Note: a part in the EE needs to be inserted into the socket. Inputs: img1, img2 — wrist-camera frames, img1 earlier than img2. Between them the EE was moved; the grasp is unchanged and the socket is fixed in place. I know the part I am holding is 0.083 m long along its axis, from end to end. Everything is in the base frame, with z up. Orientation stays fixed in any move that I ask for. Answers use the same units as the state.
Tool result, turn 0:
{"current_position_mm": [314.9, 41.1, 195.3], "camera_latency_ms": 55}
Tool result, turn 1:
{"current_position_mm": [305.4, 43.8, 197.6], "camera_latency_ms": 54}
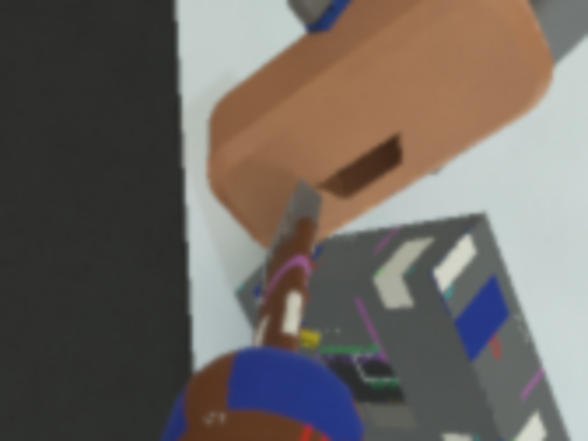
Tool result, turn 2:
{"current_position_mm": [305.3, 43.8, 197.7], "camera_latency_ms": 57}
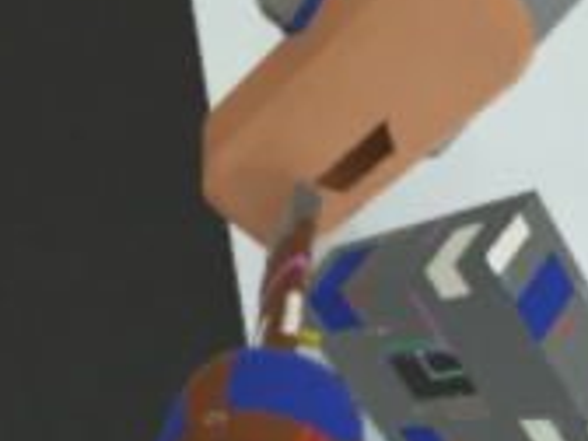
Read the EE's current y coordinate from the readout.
43.8 mm

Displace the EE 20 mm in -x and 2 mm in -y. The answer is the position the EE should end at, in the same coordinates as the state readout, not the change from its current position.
[285.3, 41.8, 197.7]
